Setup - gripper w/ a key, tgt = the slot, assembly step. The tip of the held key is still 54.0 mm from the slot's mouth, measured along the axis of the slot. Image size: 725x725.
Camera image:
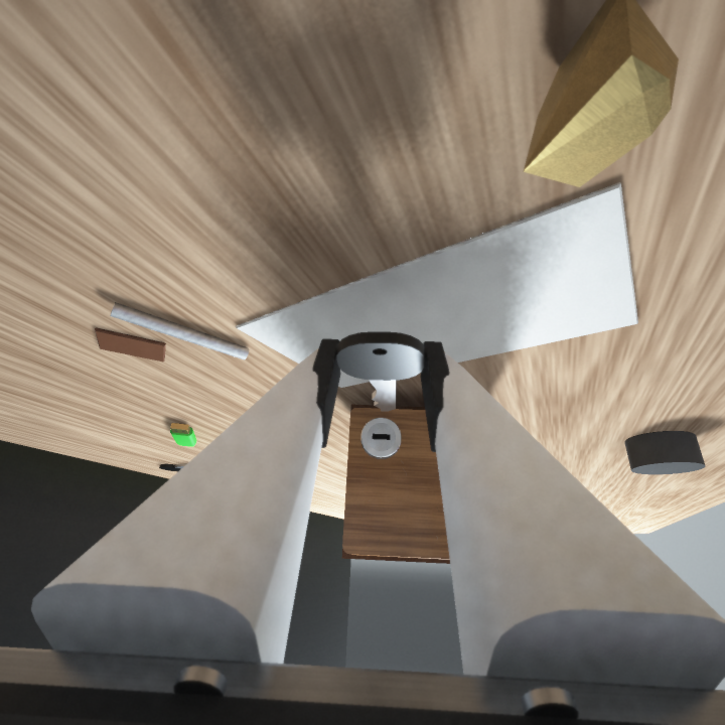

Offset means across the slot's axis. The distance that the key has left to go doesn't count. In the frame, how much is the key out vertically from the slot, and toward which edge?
4 mm, toward the bottom edge
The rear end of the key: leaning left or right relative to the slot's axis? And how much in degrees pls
left, 3°
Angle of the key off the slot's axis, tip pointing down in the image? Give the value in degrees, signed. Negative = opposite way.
0
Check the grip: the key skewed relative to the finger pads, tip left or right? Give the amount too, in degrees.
right, 2°
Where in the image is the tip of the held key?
[384, 408]
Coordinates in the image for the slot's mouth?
[381, 436]
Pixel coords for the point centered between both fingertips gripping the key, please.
[380, 358]
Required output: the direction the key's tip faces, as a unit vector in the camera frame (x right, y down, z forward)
[0.07, 0.43, 0.90]
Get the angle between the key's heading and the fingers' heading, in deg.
53°
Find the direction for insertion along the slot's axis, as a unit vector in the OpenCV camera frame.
[0.02, 0.43, 0.90]
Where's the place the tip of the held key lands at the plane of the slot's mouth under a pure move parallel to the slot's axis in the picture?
[381, 444]
